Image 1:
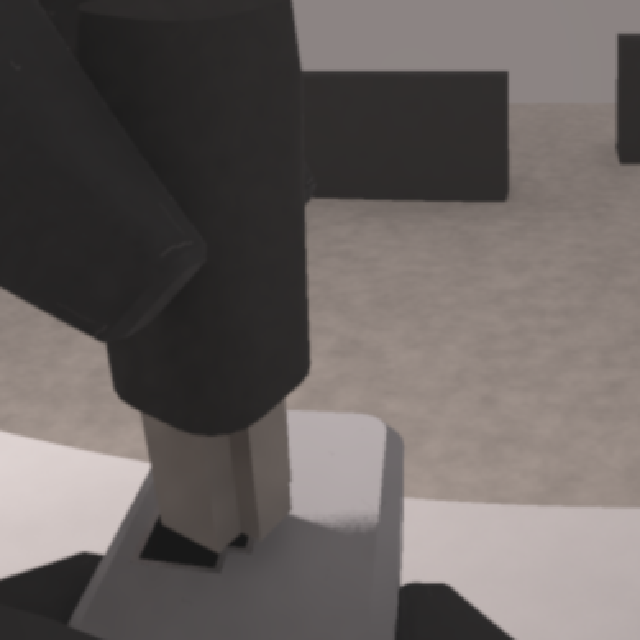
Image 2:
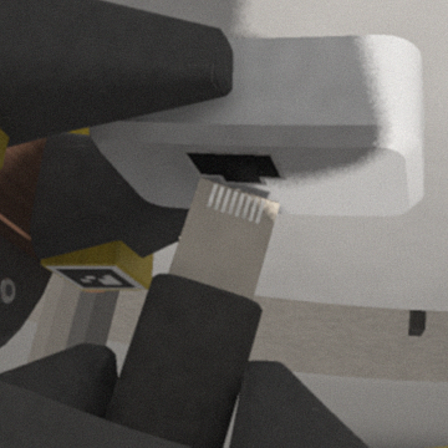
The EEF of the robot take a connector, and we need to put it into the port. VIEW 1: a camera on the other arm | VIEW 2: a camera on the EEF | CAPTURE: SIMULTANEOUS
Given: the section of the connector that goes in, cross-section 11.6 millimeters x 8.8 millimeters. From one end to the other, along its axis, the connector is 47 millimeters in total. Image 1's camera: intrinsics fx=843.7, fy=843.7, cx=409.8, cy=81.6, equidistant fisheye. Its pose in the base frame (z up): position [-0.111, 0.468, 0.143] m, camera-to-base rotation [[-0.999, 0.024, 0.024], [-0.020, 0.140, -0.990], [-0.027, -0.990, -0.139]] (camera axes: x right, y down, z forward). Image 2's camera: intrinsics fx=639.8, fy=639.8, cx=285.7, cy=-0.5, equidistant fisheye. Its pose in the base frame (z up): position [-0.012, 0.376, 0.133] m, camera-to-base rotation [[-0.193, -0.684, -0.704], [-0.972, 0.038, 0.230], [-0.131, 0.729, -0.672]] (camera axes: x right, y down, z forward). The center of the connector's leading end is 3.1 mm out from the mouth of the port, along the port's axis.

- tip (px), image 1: (228, 505)
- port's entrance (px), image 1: (192, 525)
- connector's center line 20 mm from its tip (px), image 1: (207, 329)
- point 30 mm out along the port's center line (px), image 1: (163, 235)
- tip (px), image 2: (236, 196)
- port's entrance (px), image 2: (233, 165)
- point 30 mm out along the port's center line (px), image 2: (196, 375)
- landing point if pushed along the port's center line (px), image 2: (240, 177)
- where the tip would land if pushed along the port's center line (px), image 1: (231, 529)

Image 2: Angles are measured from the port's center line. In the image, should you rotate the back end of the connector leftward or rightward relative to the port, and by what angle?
Rightward, 7°

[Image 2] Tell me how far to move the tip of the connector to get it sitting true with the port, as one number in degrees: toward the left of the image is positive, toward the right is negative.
7°

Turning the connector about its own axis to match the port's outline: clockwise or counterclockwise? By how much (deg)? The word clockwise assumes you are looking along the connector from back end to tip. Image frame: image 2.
26 degrees counterclockwise

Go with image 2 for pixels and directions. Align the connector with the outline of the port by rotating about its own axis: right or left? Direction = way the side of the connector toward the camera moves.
left

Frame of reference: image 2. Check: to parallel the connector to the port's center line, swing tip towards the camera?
no

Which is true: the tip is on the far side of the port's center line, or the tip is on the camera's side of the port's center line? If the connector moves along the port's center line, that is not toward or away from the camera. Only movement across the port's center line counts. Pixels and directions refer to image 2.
far side

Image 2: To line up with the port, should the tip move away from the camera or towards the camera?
towards

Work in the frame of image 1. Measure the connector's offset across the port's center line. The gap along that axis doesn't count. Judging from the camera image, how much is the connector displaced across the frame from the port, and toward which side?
3.7 mm toward the right

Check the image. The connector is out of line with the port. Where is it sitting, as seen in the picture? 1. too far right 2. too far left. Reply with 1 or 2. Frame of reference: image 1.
1

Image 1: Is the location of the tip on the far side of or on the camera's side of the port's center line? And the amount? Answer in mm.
1.2 mm to the camera's side
